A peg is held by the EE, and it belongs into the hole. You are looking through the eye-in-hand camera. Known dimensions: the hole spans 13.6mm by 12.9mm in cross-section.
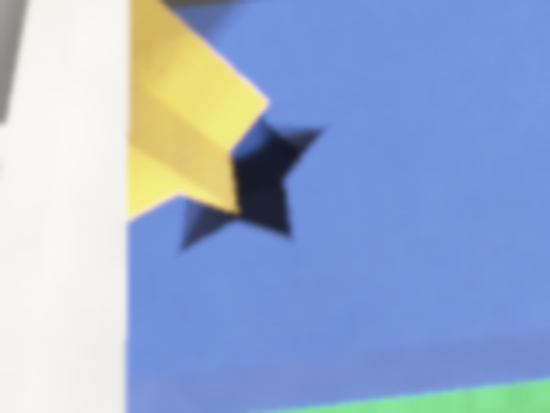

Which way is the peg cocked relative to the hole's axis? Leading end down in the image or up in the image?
Up
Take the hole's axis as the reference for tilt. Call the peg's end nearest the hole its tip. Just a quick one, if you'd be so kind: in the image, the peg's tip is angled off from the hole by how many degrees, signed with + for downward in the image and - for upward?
-5°
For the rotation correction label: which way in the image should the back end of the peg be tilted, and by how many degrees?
Left, 7°
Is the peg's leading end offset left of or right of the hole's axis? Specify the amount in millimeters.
0.2 mm right
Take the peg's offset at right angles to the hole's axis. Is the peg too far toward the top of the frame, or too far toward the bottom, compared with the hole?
Too far toward the bottom
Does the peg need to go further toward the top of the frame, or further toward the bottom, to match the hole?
Further toward the top
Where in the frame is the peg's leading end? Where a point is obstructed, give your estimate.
(177, 139)
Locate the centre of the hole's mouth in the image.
(234, 166)
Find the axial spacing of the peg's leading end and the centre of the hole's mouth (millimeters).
13.5
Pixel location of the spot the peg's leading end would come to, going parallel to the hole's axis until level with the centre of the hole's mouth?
(235, 179)
